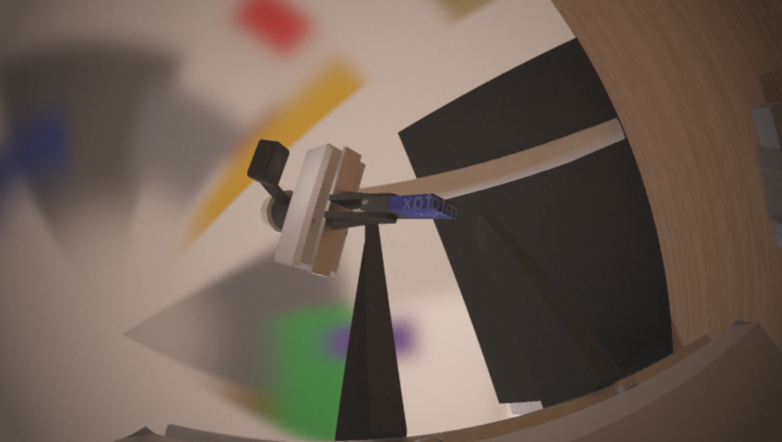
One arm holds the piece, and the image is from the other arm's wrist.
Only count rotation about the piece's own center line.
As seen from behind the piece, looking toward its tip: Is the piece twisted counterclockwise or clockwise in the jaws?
clockwise
